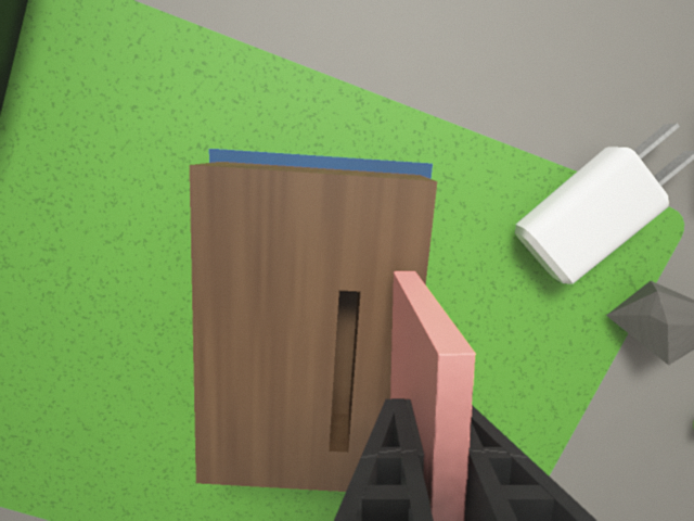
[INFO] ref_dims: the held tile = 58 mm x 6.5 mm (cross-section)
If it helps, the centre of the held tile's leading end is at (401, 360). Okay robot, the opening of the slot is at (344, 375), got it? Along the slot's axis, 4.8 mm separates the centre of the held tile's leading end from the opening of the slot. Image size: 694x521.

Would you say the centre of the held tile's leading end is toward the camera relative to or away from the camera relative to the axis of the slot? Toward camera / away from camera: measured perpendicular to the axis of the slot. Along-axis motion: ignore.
toward

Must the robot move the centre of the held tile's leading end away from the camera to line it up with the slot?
yes

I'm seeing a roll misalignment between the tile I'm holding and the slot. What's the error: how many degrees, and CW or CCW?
4° CCW

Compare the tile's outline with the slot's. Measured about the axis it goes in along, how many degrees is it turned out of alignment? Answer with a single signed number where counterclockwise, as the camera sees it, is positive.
+4 degrees

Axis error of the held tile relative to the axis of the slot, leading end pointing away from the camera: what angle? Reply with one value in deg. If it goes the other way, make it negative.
1

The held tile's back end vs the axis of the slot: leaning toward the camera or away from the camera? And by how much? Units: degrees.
toward, 1 degree

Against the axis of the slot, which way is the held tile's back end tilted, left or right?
right

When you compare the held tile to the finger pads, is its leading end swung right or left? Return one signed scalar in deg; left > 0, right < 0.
2
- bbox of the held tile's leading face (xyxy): [389, 271, 415, 442]
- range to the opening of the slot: 15.1 cm
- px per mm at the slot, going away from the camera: 2.8
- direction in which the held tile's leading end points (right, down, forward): [-0.04, -0.23, 0.97]
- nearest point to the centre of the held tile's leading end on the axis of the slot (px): (343, 382)
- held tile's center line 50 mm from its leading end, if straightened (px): (430, 474)
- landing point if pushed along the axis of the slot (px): (399, 353)
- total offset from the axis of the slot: 19.7 mm
